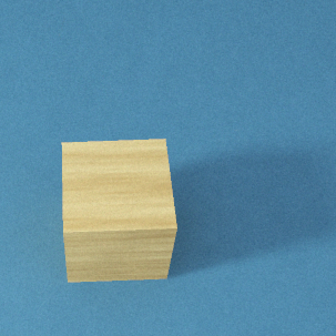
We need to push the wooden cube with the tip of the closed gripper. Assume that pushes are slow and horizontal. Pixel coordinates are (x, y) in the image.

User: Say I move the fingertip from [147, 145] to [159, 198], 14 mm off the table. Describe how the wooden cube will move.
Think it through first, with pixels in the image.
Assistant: In the image, it goes mostly down.
The center of mass is at [115, 212]. Projected to the push's height, it's at [114, 224].
The push's line passes right of the center of mass.
Pushing down, right of the center of mass, turns it clockwise.
Answer: It slides, and turns clockwise by about 35° (seen from above).
